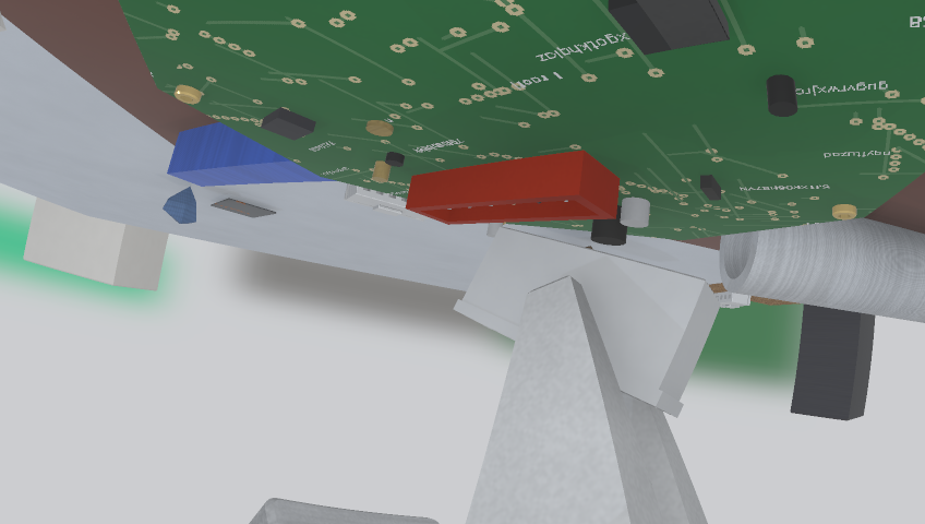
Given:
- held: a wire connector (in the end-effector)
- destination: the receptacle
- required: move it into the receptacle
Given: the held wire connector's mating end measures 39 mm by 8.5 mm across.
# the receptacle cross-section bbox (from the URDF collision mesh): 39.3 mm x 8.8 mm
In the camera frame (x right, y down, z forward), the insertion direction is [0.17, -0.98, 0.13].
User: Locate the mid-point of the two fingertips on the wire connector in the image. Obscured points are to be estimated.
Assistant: (576, 301)
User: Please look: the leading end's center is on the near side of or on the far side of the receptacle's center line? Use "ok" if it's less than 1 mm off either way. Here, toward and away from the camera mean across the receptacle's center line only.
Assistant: Near side
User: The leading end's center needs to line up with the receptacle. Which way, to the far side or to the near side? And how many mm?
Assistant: Far side, 18.4 mm
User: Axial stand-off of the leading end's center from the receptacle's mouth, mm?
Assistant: 9.7 mm
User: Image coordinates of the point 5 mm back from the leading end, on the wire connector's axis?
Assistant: (586, 288)
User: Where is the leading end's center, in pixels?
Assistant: (600, 259)
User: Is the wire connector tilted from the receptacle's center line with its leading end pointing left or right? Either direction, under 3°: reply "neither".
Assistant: Right
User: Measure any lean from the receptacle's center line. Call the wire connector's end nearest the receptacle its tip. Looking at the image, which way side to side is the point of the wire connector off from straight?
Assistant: Right
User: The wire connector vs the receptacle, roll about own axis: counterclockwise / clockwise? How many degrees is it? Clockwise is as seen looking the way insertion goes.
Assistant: Counterclockwise, 3.1°
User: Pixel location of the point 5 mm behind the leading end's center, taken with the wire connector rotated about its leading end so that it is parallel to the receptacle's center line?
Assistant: (595, 291)
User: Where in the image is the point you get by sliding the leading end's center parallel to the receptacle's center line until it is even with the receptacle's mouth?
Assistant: (607, 199)
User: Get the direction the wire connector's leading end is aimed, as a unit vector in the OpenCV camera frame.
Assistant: [0.46, -0.88, 0.11]
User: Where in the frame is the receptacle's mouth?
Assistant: (500, 212)
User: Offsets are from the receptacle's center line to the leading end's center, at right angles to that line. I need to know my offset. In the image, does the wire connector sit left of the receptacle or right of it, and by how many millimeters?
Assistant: Right of it, 18.3 mm
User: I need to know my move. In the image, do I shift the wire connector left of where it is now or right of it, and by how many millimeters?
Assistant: Left of it, 18.3 mm
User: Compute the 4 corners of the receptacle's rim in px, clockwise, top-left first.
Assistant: (419, 211), (574, 200), (599, 215), (447, 221)
